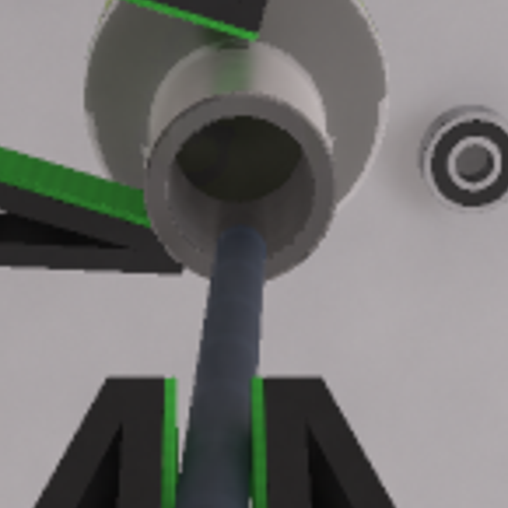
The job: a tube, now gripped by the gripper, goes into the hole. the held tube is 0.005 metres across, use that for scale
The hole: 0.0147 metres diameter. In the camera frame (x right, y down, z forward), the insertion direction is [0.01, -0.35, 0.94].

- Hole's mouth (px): (240, 190)
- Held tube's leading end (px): (240, 249)
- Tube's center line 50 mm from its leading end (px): (223, 399)
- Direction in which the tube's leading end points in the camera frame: [0.05, -0.35, 0.93]
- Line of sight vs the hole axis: 11°
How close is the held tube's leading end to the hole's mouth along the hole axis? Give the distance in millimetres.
Unclear from nearly end-on: probably 0 to 18 mm. A look from the side would help.
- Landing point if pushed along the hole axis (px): (240, 237)
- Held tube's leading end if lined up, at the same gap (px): (241, 202)
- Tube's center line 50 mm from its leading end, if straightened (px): (248, 395)
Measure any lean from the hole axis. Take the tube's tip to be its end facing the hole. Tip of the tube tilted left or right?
Right
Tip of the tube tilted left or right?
Right
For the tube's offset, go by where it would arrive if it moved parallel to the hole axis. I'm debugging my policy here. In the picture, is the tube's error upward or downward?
Downward
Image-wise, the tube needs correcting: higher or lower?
Higher
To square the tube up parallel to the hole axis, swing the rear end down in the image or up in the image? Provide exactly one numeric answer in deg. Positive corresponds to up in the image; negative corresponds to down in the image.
0
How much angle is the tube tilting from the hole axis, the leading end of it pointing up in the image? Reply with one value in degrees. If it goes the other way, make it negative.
0
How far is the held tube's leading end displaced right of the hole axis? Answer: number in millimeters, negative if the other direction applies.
0.0
